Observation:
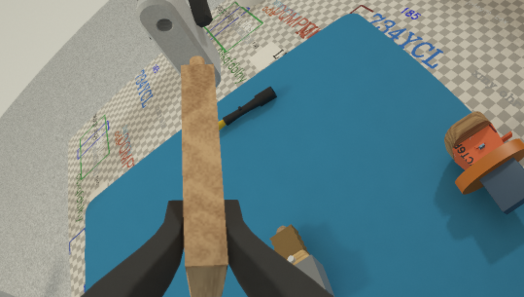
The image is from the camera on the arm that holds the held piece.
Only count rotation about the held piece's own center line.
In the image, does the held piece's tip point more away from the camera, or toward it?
Away
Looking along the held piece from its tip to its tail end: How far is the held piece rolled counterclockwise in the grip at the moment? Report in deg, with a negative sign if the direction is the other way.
0.1
